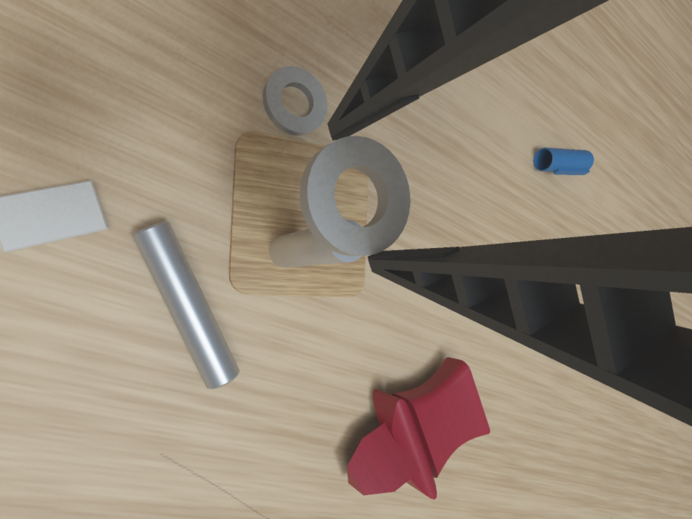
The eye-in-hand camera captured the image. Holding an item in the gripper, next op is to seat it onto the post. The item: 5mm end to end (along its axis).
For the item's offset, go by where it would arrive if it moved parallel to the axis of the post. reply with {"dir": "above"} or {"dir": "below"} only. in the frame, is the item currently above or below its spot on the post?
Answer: {"dir": "above"}
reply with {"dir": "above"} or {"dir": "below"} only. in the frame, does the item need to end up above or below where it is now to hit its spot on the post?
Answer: {"dir": "below"}
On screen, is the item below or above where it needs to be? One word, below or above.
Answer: above
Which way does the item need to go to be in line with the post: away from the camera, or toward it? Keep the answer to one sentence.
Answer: It needs to go away from the camera.
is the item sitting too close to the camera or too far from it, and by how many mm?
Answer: too close to the camera, 12.8 mm
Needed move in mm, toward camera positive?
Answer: -12.8 mm
